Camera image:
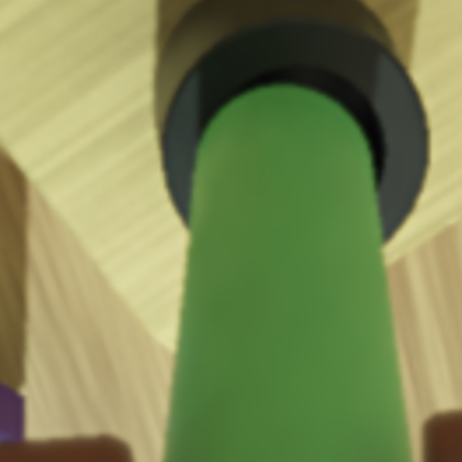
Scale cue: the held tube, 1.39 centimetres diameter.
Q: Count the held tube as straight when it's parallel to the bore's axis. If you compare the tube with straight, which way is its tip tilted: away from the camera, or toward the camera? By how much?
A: Away from the camera, 5 degrees
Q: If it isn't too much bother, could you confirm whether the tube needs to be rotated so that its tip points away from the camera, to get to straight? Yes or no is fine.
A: No
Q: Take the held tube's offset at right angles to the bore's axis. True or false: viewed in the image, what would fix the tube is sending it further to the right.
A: True
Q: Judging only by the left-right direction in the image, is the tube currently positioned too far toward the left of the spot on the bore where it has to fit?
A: Yes
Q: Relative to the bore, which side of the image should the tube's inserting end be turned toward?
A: Left
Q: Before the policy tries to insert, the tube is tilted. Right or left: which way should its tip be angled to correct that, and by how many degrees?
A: Left, 5 degrees
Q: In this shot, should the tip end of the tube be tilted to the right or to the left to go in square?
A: It should be tilted to the left.
